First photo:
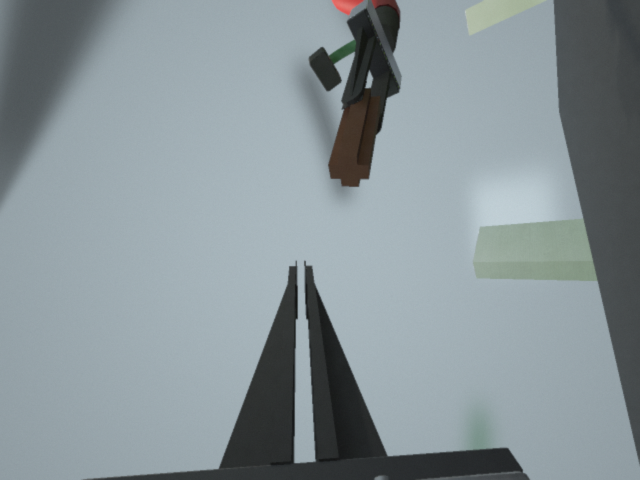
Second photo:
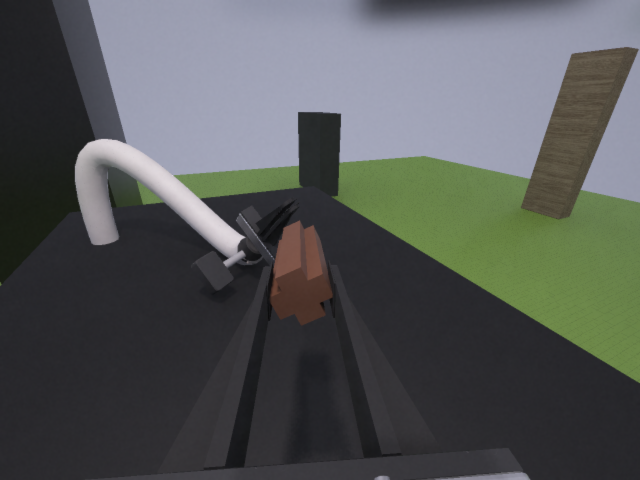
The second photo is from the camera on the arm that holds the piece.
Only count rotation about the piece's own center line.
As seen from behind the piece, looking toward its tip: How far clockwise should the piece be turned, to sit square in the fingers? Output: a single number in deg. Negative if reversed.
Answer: 24.2
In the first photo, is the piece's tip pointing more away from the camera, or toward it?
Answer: toward
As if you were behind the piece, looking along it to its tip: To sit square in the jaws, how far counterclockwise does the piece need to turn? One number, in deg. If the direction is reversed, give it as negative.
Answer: -24.2
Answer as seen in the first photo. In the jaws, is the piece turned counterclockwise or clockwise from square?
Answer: clockwise
